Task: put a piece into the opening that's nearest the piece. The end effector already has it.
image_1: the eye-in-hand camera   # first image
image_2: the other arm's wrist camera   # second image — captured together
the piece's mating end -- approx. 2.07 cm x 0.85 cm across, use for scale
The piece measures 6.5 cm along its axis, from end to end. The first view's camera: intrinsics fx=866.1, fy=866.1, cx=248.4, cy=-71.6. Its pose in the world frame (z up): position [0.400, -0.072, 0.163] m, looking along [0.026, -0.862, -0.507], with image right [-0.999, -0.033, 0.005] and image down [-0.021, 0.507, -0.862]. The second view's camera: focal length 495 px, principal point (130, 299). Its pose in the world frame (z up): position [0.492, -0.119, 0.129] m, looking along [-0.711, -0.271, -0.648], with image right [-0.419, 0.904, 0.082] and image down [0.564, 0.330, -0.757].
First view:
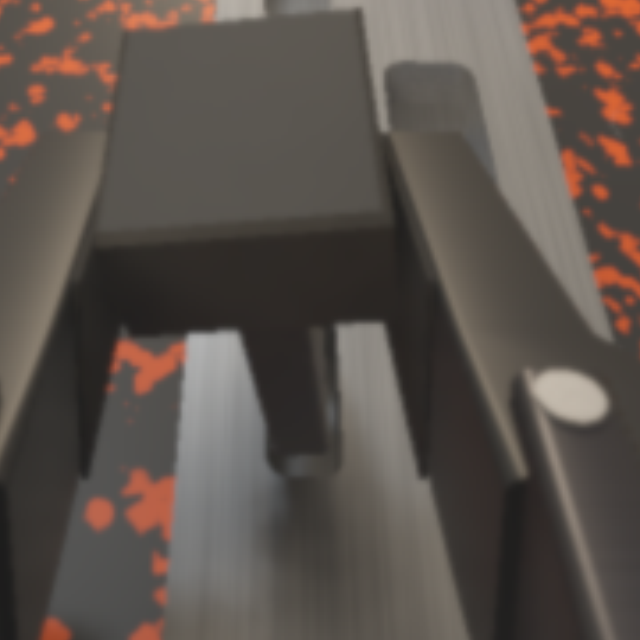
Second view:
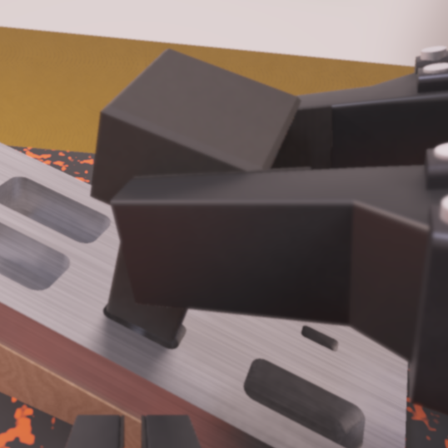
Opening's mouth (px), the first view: (303, 390)
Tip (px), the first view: (298, 381)
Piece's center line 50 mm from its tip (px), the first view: (256, 189)
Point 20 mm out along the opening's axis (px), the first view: (309, 328)
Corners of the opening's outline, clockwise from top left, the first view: (267, 314), (337, 316), (344, 478), (264, 475)
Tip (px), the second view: (144, 315)
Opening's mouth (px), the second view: (144, 320)
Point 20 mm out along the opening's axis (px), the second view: (163, 268)
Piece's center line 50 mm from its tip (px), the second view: (189, 168)
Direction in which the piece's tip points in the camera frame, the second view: [-0.16, 0.62, 0.77]
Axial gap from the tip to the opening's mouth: 2.5 mm
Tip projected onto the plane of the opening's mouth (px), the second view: (142, 321)
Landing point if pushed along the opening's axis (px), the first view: (297, 388)
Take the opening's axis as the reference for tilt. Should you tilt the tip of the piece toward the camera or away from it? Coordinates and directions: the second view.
toward
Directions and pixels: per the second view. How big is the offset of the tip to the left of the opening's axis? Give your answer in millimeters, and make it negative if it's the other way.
0.5
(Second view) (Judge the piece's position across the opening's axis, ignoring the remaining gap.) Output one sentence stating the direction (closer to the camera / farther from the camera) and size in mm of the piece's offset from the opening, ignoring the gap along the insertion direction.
The piece is 0.8 mm closer to the camera.
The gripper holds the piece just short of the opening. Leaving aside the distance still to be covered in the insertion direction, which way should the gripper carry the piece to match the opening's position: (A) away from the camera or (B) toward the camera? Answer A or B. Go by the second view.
A
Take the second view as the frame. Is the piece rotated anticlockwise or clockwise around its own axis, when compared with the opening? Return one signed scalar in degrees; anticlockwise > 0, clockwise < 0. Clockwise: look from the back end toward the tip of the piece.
2
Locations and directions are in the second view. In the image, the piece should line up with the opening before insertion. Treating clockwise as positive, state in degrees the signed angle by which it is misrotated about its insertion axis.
-2°
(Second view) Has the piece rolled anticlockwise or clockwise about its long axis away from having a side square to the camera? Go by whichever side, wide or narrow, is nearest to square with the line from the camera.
Clockwise
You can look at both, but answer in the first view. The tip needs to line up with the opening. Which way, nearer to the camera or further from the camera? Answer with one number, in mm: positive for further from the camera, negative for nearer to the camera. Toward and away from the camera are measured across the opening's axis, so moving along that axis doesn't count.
-0.3
